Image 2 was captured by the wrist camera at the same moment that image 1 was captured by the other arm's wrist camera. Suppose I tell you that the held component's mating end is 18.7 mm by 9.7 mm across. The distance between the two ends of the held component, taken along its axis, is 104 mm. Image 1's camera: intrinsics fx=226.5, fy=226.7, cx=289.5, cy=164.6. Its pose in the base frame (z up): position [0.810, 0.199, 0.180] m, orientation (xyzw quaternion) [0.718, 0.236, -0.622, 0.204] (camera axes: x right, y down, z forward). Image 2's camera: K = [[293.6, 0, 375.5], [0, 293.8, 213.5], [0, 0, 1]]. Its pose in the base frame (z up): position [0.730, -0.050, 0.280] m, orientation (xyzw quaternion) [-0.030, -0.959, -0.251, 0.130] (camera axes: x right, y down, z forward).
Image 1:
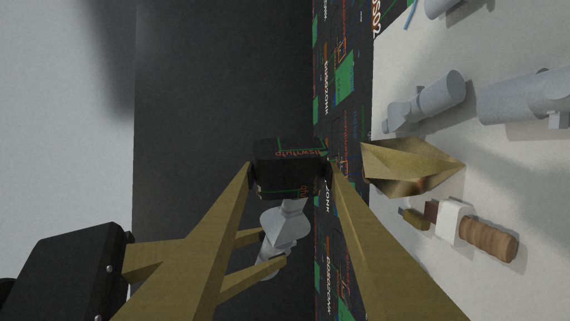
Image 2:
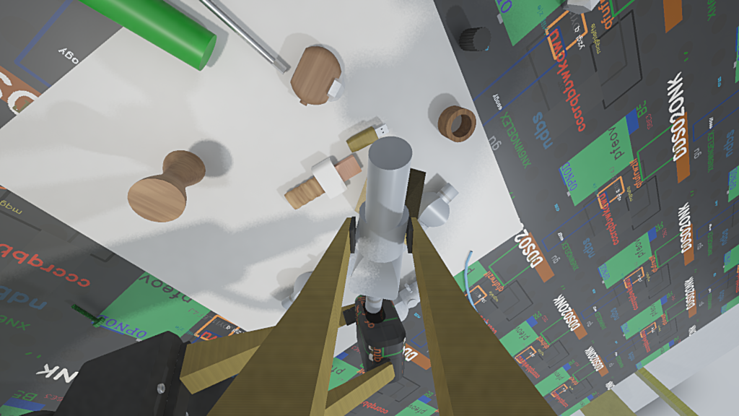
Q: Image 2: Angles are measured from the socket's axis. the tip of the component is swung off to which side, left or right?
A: left

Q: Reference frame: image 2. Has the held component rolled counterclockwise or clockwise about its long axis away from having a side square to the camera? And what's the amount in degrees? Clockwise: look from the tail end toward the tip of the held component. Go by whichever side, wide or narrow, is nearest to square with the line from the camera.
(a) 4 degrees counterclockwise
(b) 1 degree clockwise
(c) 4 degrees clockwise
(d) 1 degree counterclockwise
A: c

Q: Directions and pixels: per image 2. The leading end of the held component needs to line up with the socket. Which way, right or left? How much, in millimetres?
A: 0 mm

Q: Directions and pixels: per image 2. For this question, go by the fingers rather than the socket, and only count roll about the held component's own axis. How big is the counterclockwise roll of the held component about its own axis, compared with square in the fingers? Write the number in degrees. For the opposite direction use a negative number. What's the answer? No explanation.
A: -9

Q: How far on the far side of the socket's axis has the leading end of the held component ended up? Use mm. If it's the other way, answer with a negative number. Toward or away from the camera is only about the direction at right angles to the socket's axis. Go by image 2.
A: 3

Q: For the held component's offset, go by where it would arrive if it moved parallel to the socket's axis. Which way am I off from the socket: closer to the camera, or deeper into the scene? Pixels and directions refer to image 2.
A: Deeper into the scene.

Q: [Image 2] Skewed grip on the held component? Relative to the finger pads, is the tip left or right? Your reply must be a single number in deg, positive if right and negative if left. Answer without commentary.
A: -5

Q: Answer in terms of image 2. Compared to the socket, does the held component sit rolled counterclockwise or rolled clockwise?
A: clockwise

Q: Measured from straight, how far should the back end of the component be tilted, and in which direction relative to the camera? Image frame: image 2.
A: 14°, away from the camera

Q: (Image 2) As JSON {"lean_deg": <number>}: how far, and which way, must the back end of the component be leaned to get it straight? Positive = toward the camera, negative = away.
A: {"lean_deg": -14}
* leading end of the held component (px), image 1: (297, 194)
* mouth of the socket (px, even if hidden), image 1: (293, 190)
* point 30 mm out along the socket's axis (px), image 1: (292, 218)
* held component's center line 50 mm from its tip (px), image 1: (279, 236)
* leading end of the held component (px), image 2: (374, 300)
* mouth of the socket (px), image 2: (374, 310)
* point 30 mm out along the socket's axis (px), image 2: (373, 271)
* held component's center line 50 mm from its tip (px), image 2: (380, 244)
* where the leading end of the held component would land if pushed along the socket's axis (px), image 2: (374, 307)
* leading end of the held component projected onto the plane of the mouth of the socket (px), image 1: (297, 188)
